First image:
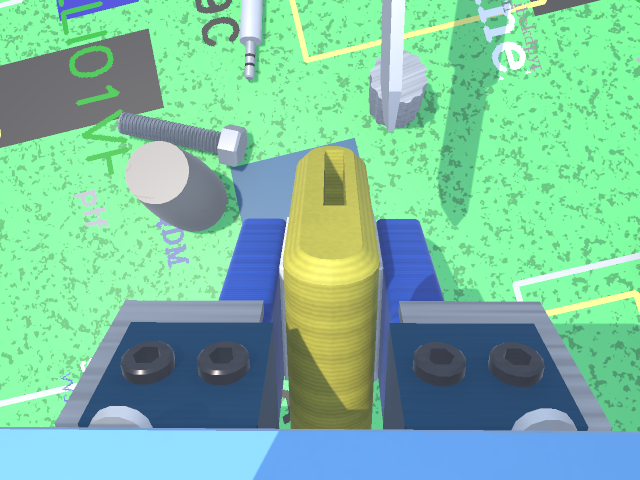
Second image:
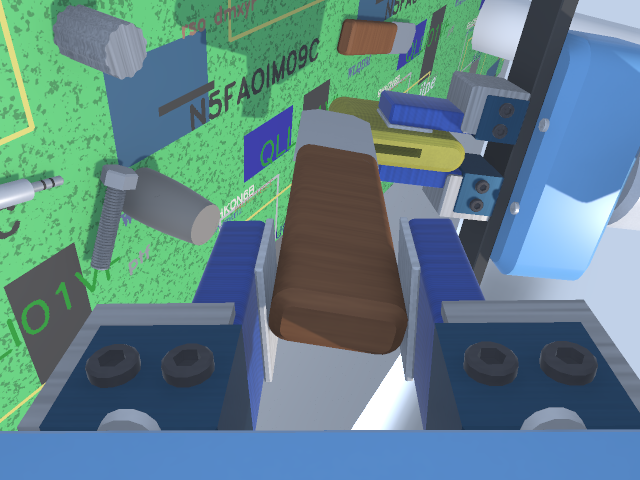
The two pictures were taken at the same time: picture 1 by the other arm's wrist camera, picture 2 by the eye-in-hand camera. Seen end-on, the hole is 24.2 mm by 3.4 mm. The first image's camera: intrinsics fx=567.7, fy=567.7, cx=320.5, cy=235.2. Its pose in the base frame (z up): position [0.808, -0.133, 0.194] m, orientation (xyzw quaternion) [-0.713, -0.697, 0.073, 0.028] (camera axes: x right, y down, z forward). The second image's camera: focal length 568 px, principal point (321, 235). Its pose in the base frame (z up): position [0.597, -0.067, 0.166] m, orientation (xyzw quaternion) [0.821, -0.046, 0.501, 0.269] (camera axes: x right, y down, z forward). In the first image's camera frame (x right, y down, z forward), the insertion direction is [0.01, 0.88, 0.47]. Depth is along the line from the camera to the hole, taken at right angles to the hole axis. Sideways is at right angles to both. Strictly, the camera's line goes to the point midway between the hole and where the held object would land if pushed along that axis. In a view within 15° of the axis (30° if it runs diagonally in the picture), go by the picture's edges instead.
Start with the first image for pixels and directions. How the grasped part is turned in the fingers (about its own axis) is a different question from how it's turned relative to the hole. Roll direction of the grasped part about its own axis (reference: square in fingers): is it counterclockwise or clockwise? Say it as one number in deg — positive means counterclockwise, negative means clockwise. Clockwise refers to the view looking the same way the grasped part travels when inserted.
-12
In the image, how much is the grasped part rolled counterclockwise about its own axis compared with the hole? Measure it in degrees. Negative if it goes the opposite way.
-1
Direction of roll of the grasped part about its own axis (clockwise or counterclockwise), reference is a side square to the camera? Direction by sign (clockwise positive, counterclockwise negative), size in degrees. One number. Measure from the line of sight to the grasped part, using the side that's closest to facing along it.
-5
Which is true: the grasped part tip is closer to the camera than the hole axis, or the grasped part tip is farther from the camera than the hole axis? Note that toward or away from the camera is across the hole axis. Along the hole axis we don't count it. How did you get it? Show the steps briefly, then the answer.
The first image: tip at (388, 126), hole at (334, 174)
The second image: tip at (335, 113), hole at (389, 149)
Let g be the gap along the axis, d the offset away from the first image's camera, and s the offset to the right in the first image
s ≈ 9.5 mm
In the first image it looks 9.6 mm out along the axis: 0.93 g + 0.38 d - 0.02 s = 9.6
In the second image it looks -20.8 mm out along the axis: 0.41 g - 0.67 d - 0.63 s = -20.8
Solving: g = 1.2 mm, d = 22.8 mm
=> farther
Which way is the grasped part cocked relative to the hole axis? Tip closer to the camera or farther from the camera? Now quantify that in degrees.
8 degrees closer
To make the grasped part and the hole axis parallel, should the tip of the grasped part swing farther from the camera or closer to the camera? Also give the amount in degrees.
8 degrees farther
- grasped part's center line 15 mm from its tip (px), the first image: (391, 46)
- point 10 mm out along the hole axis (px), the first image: (334, 115)
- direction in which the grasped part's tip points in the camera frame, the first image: [0.01, 0.94, 0.35]
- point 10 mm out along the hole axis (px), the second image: (395, 159)
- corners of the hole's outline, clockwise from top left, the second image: (358, 141), (422, 149), (419, 157), (356, 150)
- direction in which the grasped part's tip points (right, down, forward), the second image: [0.02, -0.46, 0.89]
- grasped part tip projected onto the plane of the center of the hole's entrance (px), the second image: (334, 112)
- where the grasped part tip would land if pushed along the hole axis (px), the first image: (388, 132)
